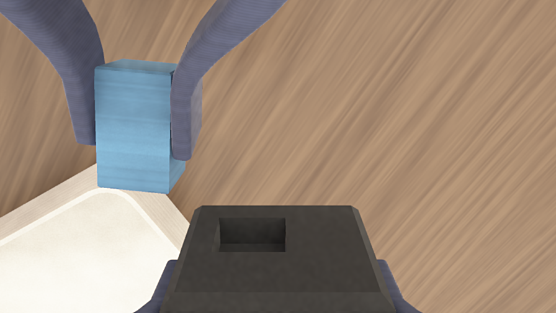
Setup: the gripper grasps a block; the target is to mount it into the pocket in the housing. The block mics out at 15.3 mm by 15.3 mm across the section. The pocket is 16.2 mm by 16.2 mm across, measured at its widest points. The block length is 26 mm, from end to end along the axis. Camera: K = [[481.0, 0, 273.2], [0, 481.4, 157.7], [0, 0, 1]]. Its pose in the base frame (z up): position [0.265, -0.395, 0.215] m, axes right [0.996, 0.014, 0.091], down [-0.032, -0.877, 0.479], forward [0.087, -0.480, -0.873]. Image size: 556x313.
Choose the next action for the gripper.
Tilt the block's back end 5° left, pivoting on its tip. Turn it 3° counterclockwise, as seen from its back end. Shift the block 23.3 mm right and 7.0 mm to the near side. Then guide it straight in.
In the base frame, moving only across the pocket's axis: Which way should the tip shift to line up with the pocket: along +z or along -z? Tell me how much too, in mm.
+z, 5.0 mm
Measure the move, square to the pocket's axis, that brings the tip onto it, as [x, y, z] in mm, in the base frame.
[23.7, 0.8, 5.0]
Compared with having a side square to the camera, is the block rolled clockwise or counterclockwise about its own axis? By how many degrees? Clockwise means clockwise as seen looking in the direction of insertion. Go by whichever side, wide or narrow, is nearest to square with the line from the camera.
Clockwise, 17°
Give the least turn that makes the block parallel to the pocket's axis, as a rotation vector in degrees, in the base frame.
[2, 1, 5]
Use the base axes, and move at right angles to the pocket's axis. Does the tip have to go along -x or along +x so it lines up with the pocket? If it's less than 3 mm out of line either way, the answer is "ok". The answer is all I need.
+x
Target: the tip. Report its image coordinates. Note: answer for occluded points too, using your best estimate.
[144, 179]
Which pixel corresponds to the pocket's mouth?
[250, 233]
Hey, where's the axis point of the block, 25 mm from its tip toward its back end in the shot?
[144, 68]
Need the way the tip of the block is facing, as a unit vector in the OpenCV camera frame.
[-0.08, 0.95, 0.30]
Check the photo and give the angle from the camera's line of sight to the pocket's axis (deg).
61°
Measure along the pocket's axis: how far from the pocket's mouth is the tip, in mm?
12.3 mm
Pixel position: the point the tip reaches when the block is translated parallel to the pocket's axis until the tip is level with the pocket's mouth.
[148, 227]
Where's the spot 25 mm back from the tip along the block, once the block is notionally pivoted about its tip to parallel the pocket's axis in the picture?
[133, 68]
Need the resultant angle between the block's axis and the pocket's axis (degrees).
5°
